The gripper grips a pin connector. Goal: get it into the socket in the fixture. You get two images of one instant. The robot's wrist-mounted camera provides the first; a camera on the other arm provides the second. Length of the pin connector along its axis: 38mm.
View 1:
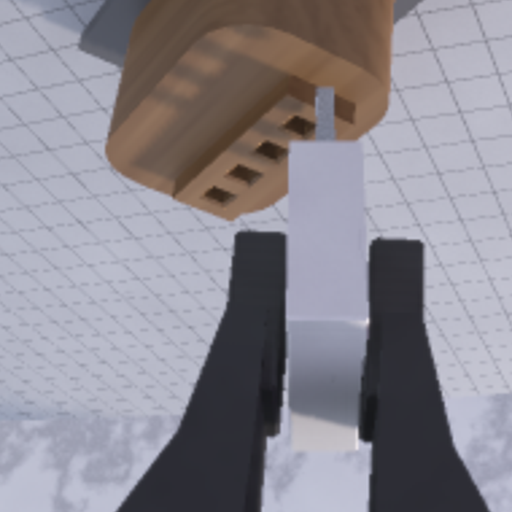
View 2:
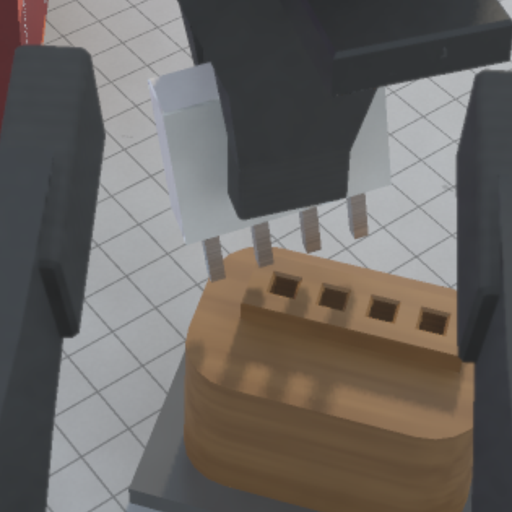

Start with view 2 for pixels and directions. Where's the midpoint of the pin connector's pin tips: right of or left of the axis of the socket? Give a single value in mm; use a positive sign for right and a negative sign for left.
-11.7
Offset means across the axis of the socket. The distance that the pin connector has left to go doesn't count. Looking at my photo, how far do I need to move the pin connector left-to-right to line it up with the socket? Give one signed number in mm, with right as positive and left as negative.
+11.7 mm
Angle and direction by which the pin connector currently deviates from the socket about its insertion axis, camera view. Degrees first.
33° counterclockwise
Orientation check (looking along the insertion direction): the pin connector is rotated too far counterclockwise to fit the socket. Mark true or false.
True
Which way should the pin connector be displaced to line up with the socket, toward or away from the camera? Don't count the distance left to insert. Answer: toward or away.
toward
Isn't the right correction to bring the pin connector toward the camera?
Yes
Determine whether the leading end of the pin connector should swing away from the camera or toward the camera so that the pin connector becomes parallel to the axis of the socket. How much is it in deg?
1° away
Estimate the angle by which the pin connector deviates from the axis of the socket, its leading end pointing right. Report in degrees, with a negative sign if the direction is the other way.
+8
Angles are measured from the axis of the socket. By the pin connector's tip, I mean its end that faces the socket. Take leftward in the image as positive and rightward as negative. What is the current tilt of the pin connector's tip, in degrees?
-8°
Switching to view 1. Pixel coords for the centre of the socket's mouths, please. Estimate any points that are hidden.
(256, 164)
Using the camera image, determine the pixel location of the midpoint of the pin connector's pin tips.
(324, 153)
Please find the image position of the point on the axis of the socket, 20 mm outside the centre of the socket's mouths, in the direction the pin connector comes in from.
(241, 282)
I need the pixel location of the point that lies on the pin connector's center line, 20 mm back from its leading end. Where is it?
(324, 268)
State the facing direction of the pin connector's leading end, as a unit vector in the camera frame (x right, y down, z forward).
[0.00, -0.79, 0.62]
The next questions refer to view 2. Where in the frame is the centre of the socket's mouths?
(358, 302)
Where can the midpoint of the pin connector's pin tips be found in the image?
(288, 253)
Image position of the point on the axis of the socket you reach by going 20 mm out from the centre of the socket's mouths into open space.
(369, 213)
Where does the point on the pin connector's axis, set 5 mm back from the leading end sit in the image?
(285, 231)
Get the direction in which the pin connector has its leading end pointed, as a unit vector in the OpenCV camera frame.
[0.10, 0.79, 0.60]
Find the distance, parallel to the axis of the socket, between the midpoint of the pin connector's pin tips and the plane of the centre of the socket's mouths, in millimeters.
2.9 mm
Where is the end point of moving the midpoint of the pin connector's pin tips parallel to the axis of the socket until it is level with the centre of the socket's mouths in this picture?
(287, 266)
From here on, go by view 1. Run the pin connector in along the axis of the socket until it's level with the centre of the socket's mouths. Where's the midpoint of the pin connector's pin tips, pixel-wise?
(325, 136)
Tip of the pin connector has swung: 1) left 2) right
1
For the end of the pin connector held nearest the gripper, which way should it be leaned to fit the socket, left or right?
left
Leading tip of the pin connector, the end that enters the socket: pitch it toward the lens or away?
Toward the lens
